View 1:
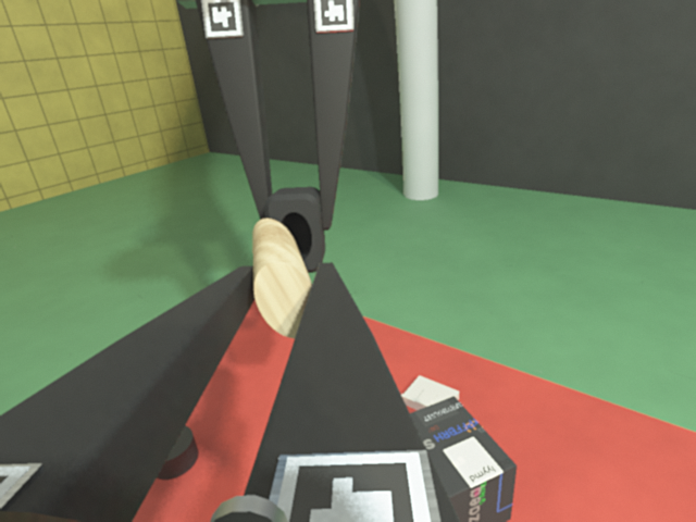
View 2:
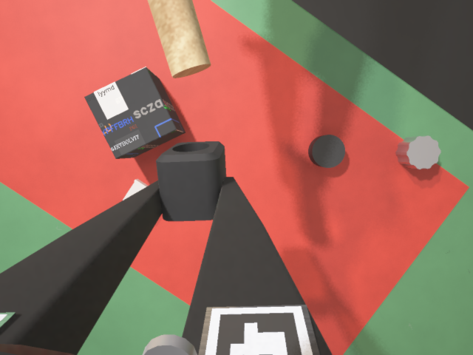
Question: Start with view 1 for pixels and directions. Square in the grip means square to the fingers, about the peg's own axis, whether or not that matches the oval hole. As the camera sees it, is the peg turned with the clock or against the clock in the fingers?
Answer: against

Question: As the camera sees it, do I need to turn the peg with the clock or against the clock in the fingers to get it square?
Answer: with

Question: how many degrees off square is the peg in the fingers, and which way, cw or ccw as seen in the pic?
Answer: 23° ccw

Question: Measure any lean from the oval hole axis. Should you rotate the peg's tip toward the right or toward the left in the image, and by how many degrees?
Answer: Toward the right, 13°

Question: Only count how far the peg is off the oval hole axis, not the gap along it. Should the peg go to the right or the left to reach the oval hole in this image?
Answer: The right

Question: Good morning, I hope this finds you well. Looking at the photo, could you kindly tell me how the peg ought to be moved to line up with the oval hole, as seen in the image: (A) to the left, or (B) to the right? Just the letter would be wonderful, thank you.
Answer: B

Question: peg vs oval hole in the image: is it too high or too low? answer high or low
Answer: high

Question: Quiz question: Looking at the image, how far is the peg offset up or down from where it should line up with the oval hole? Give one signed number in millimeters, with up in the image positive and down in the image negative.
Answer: +4.2 mm

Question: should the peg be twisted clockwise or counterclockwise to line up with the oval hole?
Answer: clockwise

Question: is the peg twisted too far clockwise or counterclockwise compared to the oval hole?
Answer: counterclockwise
